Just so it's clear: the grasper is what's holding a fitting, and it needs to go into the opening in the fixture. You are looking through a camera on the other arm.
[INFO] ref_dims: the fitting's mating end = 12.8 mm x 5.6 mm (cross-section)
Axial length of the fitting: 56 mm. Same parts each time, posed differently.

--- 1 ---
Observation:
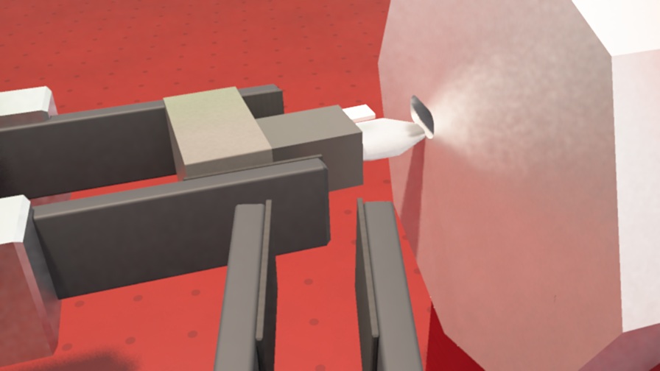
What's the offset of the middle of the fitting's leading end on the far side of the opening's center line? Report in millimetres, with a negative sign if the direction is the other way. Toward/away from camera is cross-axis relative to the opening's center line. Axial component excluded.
1.6

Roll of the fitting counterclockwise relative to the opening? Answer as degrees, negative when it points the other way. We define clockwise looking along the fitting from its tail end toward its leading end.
3

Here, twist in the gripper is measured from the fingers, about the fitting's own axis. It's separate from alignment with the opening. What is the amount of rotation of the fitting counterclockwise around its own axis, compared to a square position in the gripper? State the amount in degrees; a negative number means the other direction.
0

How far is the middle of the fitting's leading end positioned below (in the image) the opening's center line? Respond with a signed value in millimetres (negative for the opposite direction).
3.2

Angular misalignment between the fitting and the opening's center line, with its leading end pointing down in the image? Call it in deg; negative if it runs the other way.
-1

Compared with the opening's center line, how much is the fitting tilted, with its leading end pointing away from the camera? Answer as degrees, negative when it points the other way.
2

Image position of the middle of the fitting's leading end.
(420, 130)

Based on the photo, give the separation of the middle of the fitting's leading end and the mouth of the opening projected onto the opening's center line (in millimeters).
0.3

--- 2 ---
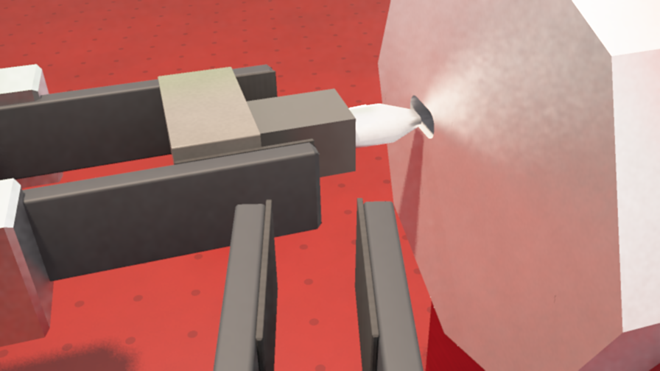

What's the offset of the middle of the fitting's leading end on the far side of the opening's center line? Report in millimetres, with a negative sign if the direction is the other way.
0.0

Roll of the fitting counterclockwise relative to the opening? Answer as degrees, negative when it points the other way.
0

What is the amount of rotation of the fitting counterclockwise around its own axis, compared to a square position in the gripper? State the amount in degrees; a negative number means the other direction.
0

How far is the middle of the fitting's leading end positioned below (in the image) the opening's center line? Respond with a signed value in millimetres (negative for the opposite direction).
0.0

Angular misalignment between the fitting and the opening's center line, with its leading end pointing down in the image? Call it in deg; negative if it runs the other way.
0

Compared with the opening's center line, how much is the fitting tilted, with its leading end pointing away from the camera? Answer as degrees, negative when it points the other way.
0

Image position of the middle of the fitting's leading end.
(416, 117)

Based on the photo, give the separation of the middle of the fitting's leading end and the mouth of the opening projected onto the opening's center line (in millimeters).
1.3

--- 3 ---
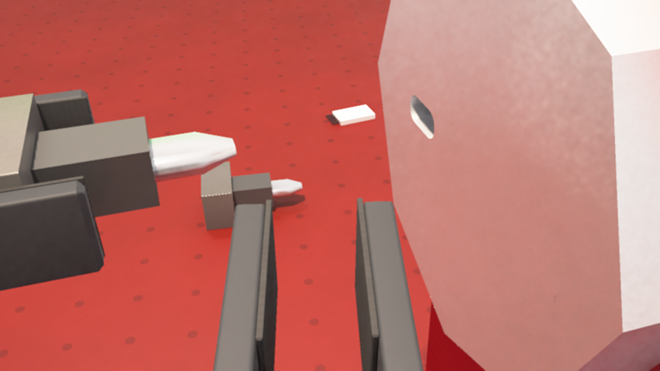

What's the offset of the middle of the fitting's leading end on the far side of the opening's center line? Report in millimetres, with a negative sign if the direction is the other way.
0.0

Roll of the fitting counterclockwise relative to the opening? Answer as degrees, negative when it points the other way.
0

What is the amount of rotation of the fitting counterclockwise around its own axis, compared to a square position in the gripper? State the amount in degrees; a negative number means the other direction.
0

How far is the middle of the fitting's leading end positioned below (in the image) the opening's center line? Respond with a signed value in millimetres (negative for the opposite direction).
0.0

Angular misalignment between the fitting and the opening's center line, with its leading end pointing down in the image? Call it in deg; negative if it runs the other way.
0

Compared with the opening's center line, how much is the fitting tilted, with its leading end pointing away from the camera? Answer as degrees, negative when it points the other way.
0

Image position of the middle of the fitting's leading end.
(234, 147)

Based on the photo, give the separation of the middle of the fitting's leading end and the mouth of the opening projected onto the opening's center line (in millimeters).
44.1

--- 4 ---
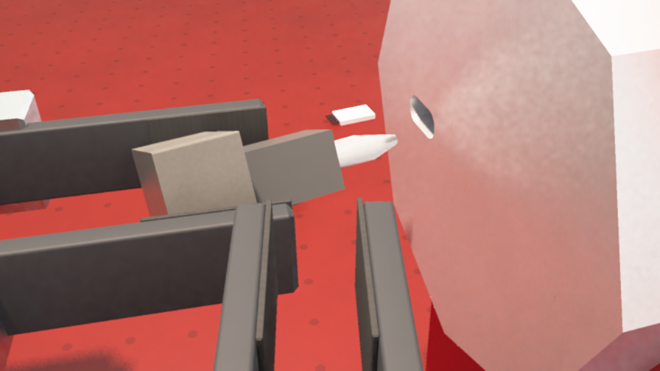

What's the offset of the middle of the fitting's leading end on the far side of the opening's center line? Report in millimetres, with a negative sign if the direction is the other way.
2.5

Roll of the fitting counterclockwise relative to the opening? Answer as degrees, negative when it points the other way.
26

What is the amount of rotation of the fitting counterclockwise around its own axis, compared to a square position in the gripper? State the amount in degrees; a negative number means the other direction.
26

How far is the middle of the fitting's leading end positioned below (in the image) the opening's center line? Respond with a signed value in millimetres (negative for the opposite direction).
4.1

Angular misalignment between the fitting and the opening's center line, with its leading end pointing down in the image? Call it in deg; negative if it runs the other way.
-5

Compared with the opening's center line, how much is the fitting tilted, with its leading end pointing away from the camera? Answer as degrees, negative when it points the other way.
8

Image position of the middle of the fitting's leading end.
(392, 139)

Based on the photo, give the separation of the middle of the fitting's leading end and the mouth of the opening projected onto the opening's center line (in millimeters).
7.2
